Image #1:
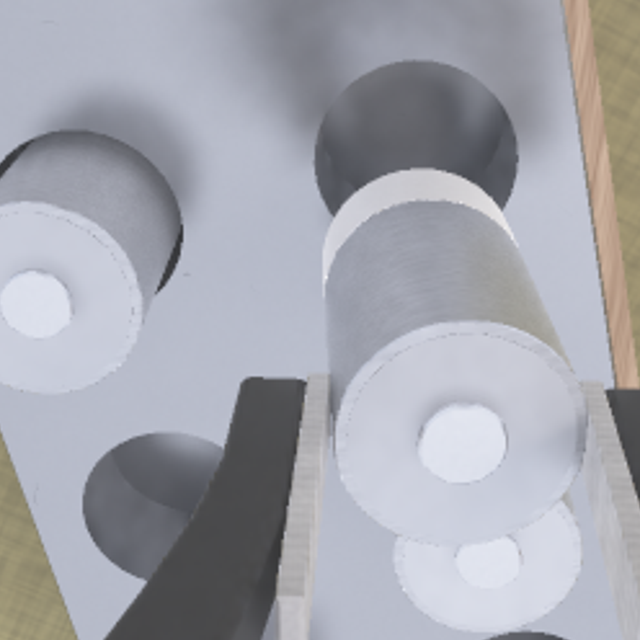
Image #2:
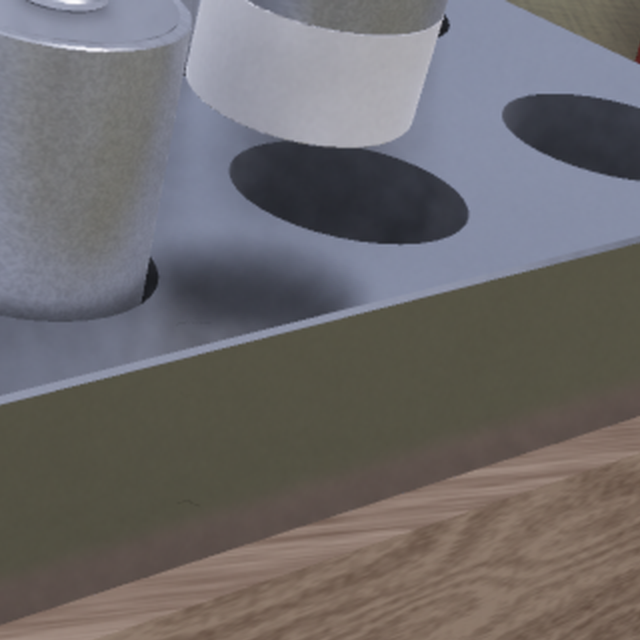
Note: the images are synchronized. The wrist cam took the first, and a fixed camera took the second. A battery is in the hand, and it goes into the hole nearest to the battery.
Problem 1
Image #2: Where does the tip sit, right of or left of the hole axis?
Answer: Left
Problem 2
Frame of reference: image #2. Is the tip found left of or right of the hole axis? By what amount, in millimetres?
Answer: Left, 8.0 mm
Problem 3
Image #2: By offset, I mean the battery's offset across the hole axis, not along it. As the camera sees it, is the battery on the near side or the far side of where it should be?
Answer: the near side
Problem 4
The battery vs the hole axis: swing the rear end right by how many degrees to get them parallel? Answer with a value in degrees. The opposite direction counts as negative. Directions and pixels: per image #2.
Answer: -2
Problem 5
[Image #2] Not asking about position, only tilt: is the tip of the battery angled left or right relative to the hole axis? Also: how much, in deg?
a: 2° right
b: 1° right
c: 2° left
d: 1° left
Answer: c
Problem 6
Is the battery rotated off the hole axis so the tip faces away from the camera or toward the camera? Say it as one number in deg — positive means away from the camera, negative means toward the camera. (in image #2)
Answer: 3
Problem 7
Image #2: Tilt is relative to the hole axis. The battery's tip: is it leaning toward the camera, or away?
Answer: away
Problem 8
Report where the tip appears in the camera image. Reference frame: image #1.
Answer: (418, 260)
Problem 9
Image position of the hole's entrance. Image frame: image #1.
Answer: (416, 162)
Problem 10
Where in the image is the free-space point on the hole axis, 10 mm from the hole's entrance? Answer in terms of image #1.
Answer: (418, 184)
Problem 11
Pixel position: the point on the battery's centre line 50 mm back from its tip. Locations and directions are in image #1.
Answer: (462, 439)
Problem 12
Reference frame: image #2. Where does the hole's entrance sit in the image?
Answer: (348, 190)
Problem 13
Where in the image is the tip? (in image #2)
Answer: (298, 96)
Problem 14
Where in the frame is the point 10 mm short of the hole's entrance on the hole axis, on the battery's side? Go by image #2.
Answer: (368, 108)
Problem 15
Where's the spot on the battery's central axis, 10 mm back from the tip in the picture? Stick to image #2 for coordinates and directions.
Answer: (320, 9)
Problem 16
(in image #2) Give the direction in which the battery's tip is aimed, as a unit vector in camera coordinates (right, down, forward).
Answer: [-0.17, 0.75, 0.64]
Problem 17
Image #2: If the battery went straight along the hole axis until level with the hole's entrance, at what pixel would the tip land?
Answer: (276, 196)
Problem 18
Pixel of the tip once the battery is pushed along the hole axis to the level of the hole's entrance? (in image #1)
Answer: (415, 230)
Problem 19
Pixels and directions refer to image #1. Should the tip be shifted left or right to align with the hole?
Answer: Right
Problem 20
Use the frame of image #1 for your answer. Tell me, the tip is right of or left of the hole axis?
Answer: Left
